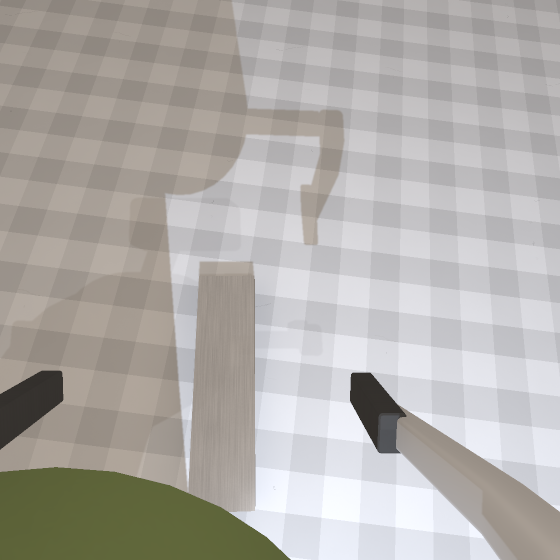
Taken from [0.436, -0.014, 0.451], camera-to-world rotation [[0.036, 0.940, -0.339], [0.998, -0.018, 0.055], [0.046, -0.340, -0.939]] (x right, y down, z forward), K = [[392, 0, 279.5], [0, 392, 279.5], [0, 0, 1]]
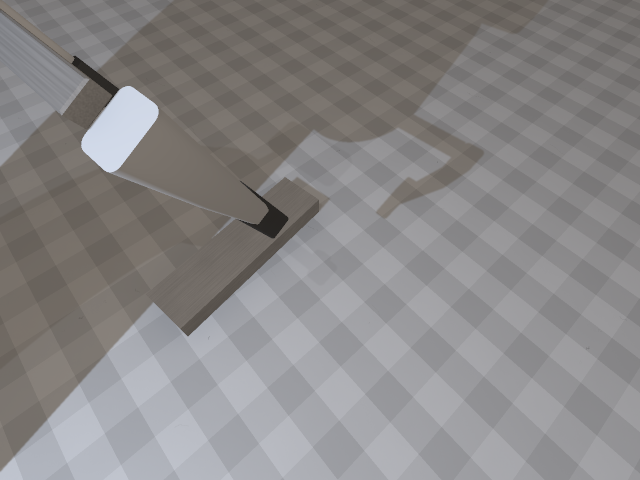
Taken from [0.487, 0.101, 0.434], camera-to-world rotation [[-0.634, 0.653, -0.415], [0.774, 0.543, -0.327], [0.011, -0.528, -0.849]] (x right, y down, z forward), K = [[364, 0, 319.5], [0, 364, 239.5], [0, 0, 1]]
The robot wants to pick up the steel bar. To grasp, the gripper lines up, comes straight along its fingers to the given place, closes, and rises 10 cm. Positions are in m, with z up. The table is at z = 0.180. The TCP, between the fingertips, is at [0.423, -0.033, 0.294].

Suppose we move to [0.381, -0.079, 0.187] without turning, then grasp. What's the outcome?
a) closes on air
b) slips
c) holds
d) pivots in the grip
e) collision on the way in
e

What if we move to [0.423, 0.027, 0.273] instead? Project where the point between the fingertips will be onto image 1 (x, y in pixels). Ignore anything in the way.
[352, 386]
